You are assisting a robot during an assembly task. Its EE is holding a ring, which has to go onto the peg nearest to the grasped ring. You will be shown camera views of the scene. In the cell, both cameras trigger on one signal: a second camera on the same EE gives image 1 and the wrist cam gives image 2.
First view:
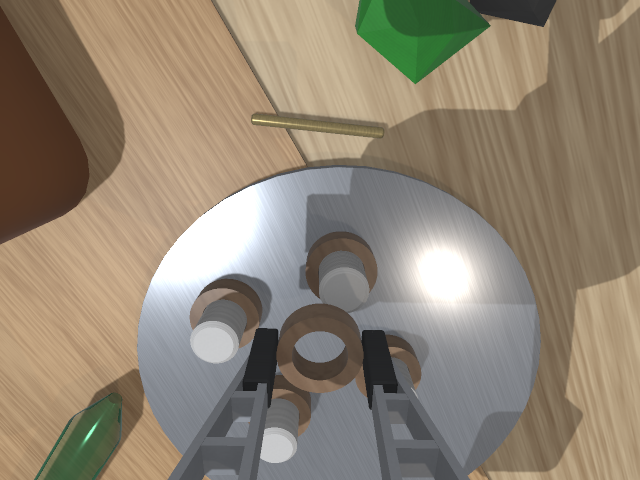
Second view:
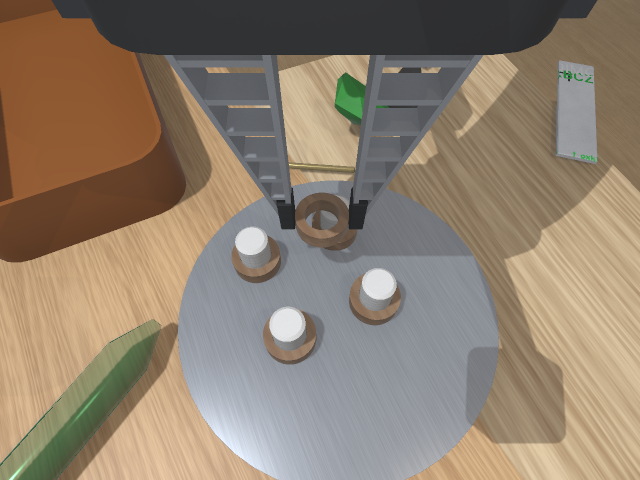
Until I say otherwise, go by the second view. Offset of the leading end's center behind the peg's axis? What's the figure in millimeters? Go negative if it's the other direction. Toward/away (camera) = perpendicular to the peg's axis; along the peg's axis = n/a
-15.0
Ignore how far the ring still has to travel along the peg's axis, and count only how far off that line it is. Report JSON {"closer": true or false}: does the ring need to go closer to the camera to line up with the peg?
{"closer": false}
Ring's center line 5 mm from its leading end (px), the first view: x=319, y=348
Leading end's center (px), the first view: x=319, y=339
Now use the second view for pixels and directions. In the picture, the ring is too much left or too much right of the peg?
Too much left
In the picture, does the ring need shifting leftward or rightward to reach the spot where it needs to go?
It needs shifting rightward.
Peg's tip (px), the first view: x=344, y=292
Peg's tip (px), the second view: x=336, y=206
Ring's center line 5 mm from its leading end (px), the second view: x=321, y=219
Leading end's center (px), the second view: x=321, y=224
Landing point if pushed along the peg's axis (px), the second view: x=321, y=229
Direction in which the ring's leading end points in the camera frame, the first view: [0.00, -0.30, 0.95]
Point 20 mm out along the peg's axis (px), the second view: x=337, y=183
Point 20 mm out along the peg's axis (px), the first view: x=348, y=322
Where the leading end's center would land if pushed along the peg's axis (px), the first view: x=319, y=332
